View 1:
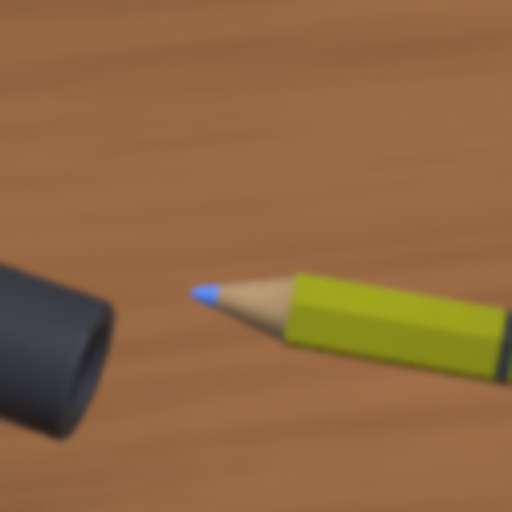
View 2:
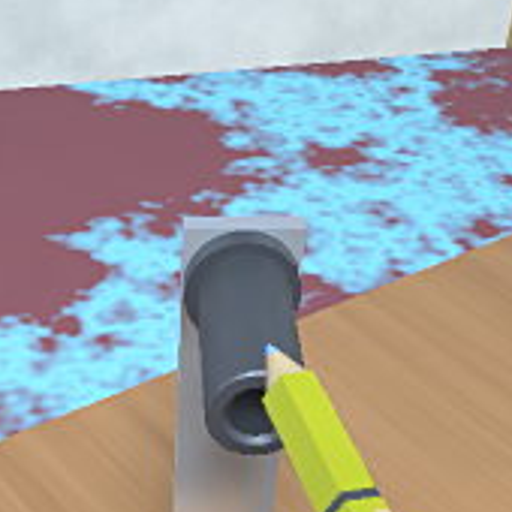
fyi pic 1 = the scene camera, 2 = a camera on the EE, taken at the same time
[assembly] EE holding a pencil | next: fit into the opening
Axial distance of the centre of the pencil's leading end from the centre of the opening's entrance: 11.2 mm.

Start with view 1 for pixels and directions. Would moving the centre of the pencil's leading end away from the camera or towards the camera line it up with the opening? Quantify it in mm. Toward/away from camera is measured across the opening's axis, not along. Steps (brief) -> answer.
View 1: leading end at (192, 292), opening at (88, 372)
View 2: leading end at (269, 347), opening at (258, 416)
Let g be the gap along the axis, d the offset away from view 1's camera, and s the offset downward in view 1
s ≈ -12.1 mm
In view 1 it looks 7.7 mm out along the axis: 0.98 g + 0.2 d = 7.7
In view 2 it looks -9.0 mm out along the axis: 0.63 g + 0.69 d + 0.37 s = -9.0
Solving: g = 11.3 mm, d = -16.9 mm
So: away, 16.9 mm

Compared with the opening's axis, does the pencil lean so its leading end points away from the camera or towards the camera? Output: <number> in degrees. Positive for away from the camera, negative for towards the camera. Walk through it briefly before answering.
If it were straight, the pencil would be seen about 79° from end-on
It's seen about 88° from end-on
Its back end leans 88 - 79 = 9° away from the camera, so its leading end points towards the camera
So: -9
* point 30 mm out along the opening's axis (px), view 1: (337, 461)
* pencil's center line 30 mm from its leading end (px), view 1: (465, 340)
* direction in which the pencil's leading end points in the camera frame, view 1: [-0.98, -0.19, 0.10]
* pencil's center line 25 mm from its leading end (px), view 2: (329, 465)
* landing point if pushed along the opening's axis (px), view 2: (262, 301)
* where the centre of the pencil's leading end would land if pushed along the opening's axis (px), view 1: (96, 258)
